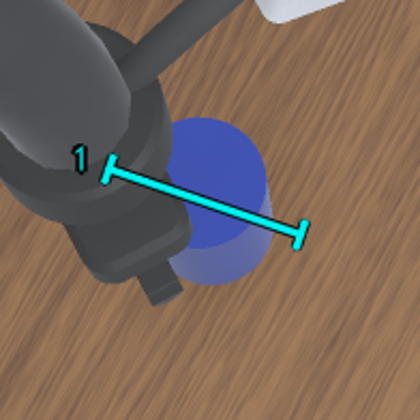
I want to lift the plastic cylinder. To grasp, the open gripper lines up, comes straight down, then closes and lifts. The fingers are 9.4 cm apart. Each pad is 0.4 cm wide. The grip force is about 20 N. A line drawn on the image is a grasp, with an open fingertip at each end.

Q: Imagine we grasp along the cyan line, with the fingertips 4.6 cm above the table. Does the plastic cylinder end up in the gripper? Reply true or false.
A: true
